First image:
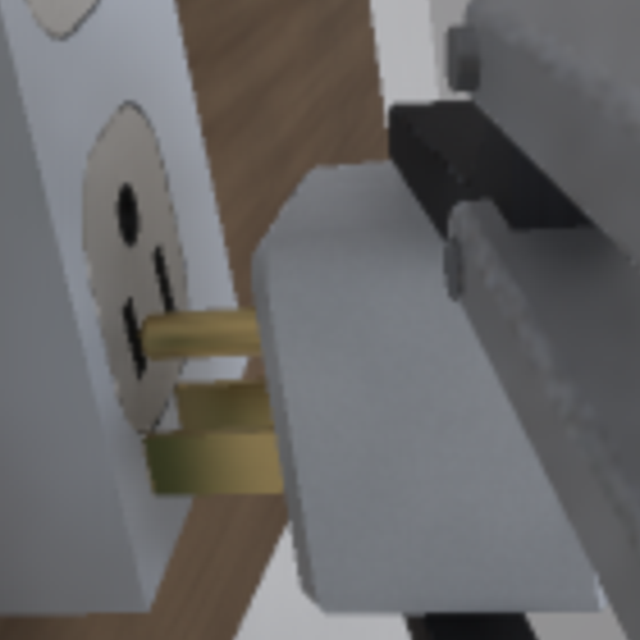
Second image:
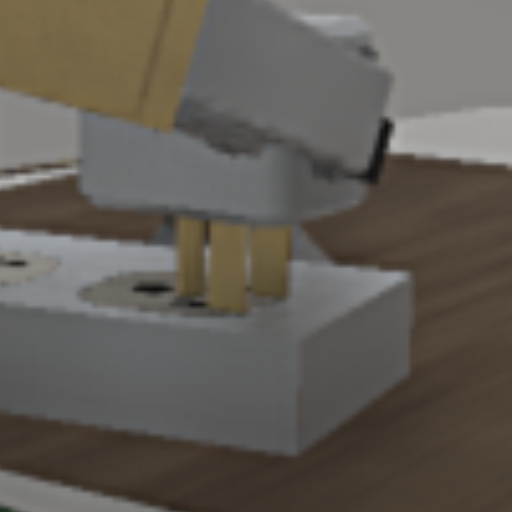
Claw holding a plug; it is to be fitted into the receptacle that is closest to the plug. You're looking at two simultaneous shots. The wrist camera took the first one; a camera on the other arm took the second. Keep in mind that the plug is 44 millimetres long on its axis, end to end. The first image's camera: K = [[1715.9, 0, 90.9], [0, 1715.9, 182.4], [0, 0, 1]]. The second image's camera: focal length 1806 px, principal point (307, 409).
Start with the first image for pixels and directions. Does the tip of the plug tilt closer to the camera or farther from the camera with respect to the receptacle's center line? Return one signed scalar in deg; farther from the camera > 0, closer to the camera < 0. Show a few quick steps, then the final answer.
If it were straight, the plug would be seen about 72° from end-on
It's seen about 73° from end-on
Its back end leans 73 - 72 = 1° farther from the camera, so its tip points closer to the camera
Answer: -1
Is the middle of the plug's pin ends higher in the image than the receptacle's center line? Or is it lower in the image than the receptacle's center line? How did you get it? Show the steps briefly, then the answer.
Tip at (155, 391), receptacle at (139, 266)
Gap along the axis ≈ 1.6 mm
Pushed straight in, it lands at (140, 392)
Its miss has a component of 126.0 px down in the image
Scale that way ≈ 9.73 px/mm
Offset = 126.0 / 9.73 = 12.9 mm
Answer: lower
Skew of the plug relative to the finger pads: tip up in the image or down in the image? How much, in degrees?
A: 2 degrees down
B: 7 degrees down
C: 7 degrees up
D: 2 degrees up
B
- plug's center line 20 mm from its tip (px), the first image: (350, 381)
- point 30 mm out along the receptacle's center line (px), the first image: (429, 243)
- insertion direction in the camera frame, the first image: [-0.94, 0.09, 0.33]
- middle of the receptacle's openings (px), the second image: (184, 292)
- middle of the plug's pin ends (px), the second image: (221, 299)
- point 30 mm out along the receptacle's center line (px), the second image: (185, 108)
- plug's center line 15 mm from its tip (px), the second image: (223, 205)
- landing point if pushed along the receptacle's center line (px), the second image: (221, 309)
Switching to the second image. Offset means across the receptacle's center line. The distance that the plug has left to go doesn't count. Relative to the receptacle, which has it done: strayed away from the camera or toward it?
toward
